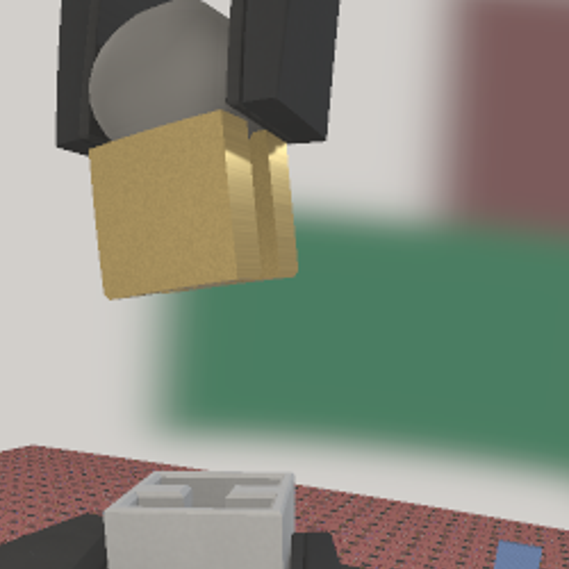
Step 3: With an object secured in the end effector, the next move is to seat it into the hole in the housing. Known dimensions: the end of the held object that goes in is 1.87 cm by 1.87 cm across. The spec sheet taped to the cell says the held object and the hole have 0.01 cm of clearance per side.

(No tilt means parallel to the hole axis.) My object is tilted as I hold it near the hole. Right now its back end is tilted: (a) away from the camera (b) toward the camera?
b

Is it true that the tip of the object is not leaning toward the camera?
Yes

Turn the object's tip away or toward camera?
toward

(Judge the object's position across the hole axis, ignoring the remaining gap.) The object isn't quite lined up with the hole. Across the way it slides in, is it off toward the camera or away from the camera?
toward

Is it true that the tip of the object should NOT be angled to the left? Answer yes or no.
no

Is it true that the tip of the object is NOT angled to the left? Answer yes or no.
yes

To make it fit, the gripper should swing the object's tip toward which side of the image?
Left
